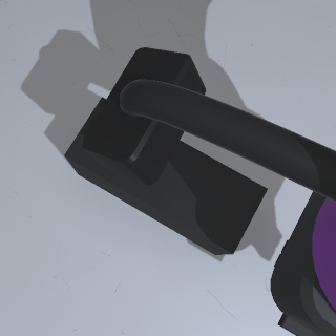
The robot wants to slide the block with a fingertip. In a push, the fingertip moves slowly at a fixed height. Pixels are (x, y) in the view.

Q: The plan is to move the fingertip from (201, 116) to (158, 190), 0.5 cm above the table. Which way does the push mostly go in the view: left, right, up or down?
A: down

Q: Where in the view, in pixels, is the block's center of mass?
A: (162, 181)

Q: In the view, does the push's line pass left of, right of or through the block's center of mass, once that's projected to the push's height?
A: Through it

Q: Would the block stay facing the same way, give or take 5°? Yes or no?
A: Yes
